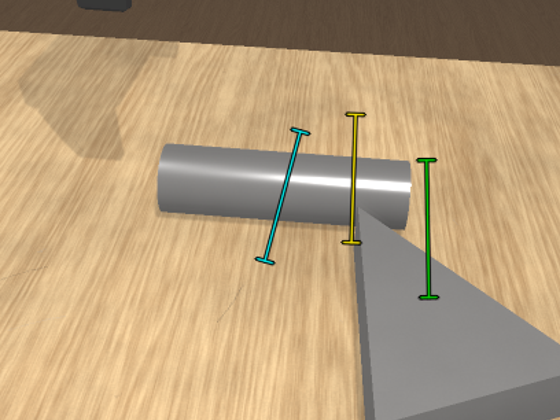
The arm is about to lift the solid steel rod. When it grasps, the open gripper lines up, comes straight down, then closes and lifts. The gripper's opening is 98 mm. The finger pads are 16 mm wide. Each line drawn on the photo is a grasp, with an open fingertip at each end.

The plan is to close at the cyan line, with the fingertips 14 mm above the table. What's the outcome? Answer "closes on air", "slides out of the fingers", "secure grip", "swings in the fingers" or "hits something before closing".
secure grip
